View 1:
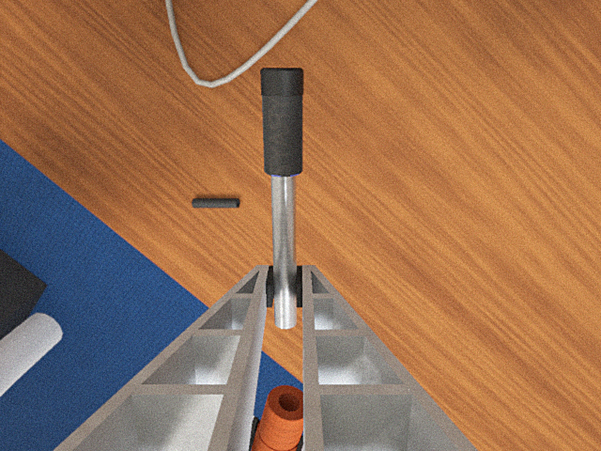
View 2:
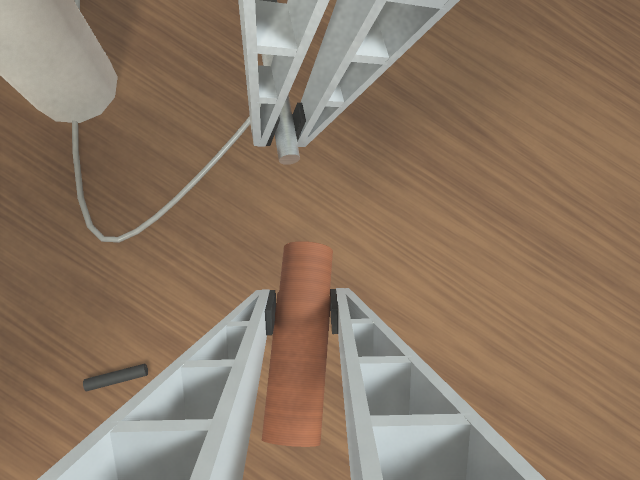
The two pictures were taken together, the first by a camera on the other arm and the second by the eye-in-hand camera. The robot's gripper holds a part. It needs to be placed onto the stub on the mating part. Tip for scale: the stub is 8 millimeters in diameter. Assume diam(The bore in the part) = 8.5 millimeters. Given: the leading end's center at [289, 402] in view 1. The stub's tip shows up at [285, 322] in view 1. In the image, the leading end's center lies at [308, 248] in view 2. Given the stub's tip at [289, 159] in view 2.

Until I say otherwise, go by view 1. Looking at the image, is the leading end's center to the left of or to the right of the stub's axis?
right
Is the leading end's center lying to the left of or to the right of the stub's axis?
right
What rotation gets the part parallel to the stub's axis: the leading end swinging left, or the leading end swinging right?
left
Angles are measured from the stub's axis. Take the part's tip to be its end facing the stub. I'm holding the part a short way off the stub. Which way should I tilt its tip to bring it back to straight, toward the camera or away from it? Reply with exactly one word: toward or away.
away
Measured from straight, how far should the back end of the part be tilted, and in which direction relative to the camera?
6°, toward the camera
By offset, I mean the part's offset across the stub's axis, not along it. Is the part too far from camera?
No
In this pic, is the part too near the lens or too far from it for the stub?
Too near
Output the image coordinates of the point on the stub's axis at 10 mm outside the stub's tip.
[286, 345]
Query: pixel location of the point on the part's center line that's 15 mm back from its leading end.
[280, 428]
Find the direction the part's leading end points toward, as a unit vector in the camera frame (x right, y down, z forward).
[0.23, -0.87, -0.43]
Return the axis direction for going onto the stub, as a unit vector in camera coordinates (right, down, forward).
[0.00, -0.93, -0.36]
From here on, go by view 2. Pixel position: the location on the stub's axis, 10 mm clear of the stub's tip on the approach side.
[293, 184]
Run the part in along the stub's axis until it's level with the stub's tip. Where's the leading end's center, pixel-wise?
[292, 157]
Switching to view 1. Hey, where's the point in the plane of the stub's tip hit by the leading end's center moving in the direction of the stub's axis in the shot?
[288, 324]
